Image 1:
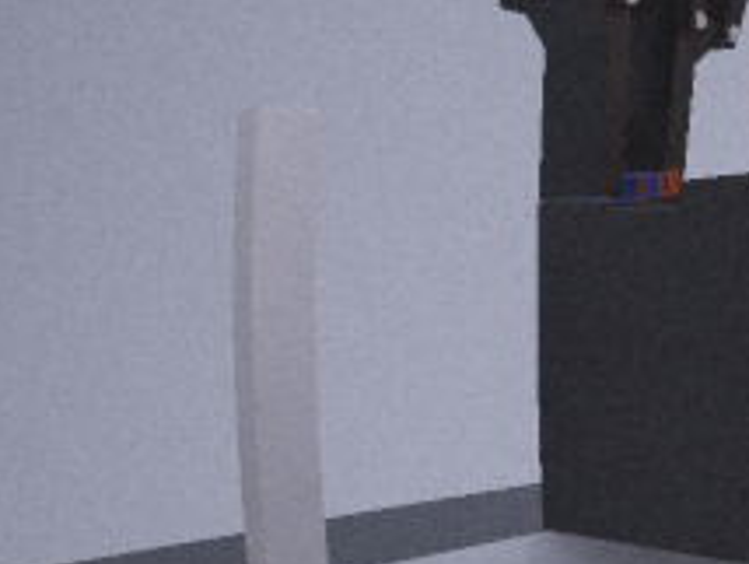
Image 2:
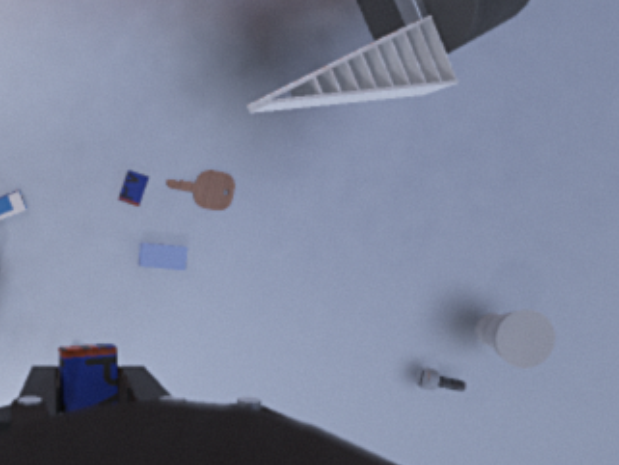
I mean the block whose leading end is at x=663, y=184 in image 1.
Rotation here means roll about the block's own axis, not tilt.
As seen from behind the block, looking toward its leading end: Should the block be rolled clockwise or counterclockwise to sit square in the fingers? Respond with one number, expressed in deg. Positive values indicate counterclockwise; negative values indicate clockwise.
+14

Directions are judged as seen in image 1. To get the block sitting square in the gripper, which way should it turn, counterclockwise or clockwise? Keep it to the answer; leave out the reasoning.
clockwise
